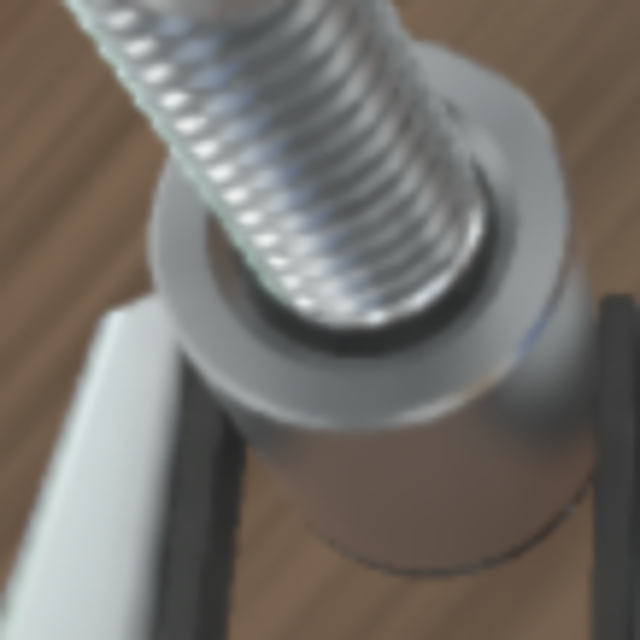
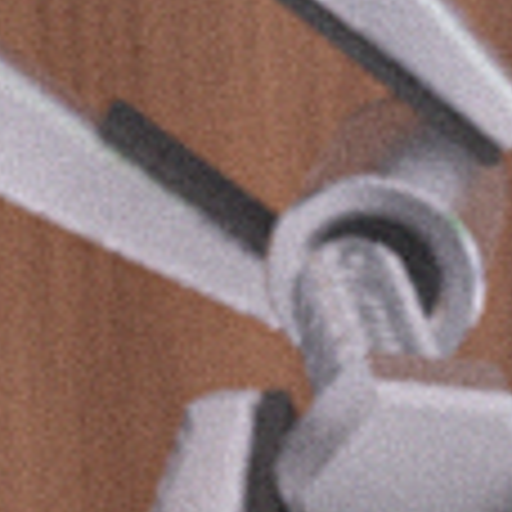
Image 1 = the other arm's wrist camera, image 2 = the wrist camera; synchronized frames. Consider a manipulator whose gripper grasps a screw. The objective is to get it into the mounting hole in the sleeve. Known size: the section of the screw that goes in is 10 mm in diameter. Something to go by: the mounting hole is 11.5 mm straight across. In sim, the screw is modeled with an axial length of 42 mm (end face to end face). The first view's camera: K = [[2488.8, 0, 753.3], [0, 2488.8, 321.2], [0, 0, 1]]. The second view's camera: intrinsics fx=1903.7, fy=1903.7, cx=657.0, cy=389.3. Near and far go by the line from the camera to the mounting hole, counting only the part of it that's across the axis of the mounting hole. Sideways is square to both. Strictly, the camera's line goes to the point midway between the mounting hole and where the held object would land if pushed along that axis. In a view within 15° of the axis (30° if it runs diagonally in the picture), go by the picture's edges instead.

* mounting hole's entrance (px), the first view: (362, 223)
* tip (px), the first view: (374, 229)
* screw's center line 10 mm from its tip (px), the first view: (291, 93)
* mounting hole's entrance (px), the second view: (372, 283)
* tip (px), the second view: (349, 292)
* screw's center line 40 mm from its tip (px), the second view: (420, 496)
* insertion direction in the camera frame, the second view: [0.01, -0.40, 0.92]
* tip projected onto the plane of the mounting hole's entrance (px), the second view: (354, 282)
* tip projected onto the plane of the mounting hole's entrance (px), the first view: (382, 251)
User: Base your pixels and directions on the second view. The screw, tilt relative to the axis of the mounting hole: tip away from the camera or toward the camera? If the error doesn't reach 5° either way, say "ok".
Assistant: away
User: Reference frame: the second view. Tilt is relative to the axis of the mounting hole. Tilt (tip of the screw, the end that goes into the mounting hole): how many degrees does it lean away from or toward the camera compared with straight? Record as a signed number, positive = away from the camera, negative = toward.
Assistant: 7°
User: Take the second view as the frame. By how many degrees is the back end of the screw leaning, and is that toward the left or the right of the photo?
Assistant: 14°, toward the right.
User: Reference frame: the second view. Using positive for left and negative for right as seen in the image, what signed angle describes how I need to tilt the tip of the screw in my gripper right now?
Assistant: -14°
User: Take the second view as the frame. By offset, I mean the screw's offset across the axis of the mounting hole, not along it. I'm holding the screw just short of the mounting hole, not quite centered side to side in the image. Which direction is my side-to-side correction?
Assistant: Rightward.
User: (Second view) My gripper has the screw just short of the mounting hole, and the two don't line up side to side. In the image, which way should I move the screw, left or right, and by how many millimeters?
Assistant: Right, 1.5 mm
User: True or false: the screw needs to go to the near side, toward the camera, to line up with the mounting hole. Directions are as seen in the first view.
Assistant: False
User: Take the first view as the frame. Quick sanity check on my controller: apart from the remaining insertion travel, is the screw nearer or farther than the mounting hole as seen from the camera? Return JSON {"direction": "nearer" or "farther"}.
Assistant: {"direction": "nearer"}
